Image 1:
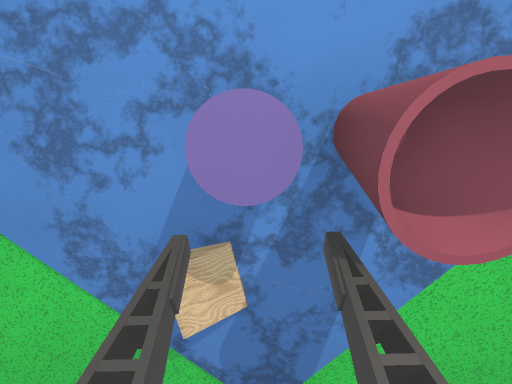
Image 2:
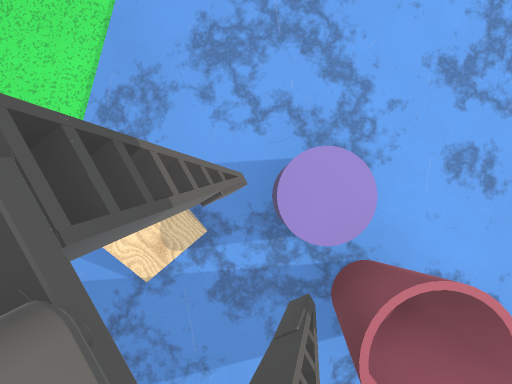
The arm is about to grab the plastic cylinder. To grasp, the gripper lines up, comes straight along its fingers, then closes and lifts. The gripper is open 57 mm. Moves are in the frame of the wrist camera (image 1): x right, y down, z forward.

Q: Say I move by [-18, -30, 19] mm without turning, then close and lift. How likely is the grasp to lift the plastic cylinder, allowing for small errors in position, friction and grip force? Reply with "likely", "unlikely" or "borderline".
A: unlikely

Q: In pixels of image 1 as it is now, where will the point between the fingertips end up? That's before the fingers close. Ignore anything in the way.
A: [219, 172]

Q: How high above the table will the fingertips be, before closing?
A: 37 mm

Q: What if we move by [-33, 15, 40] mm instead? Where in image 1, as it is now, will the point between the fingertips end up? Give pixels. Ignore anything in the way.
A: [196, 256]

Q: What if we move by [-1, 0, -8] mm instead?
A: [255, 244]
